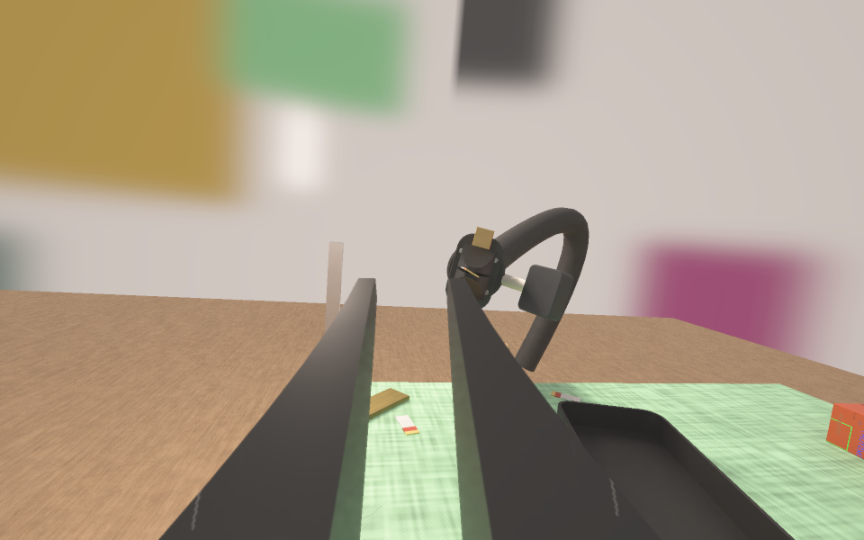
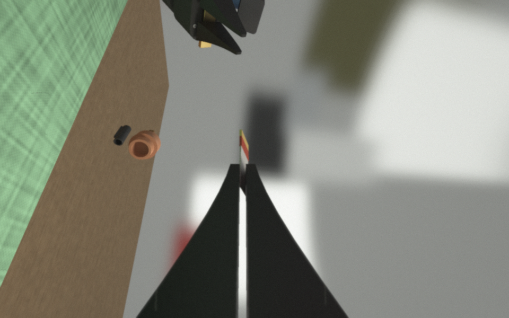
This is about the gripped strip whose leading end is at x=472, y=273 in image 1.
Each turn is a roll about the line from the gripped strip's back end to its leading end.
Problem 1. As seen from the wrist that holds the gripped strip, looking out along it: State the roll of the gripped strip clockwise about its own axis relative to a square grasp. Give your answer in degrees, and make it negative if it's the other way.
-16

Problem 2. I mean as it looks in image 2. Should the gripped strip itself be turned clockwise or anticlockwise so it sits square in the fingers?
clockwise
